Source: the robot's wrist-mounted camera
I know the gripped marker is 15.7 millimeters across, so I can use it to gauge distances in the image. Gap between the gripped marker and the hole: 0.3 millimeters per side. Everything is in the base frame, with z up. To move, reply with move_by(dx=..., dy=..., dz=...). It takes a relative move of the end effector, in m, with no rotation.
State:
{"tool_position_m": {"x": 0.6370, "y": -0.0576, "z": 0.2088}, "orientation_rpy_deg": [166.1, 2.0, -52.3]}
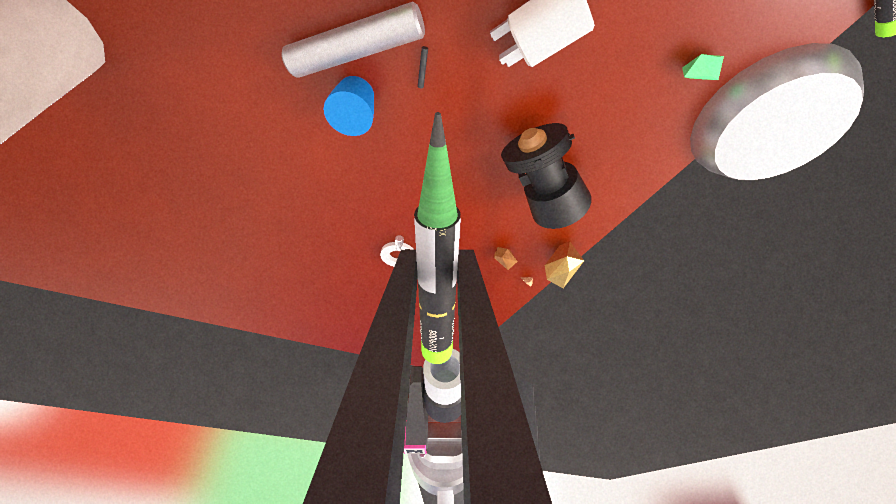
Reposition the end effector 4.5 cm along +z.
move_by(dx=0.0000, dy=0.0000, dz=0.0450)
